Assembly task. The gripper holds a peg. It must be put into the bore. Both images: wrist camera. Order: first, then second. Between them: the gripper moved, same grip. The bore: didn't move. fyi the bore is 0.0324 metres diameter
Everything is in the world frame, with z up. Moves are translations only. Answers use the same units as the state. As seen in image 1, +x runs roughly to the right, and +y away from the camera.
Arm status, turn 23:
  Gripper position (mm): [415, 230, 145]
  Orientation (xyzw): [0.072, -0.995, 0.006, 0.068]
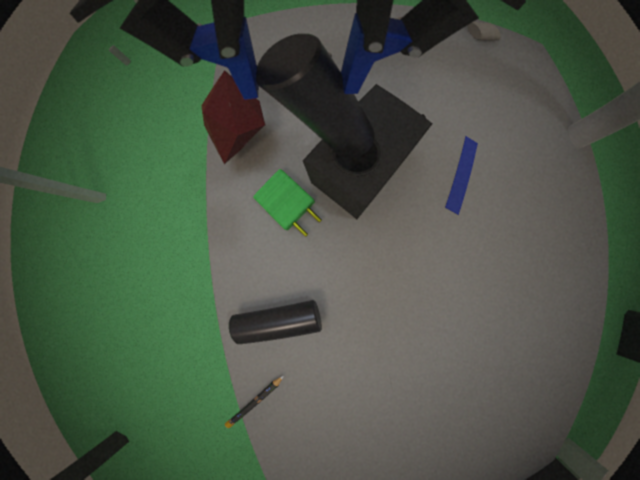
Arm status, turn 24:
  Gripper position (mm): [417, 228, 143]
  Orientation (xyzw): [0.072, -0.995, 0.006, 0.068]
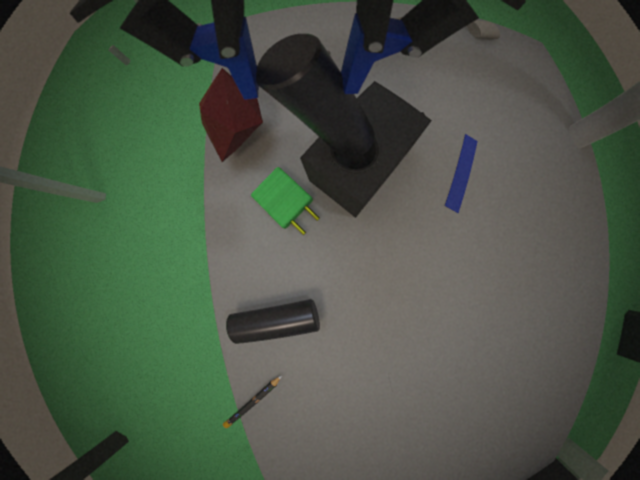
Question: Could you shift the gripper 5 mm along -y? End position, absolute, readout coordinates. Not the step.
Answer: [417, 223, 143]

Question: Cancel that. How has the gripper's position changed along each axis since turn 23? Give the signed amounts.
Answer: [2, -2, -2]
